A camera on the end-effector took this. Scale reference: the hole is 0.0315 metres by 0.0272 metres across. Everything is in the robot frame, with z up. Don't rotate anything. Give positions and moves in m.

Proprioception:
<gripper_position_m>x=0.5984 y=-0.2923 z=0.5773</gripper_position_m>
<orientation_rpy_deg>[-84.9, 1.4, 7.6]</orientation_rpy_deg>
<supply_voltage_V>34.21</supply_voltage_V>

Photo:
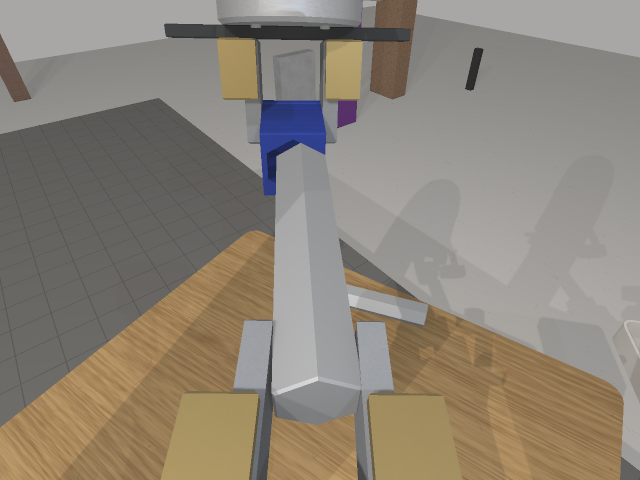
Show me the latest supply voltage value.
34.21 V
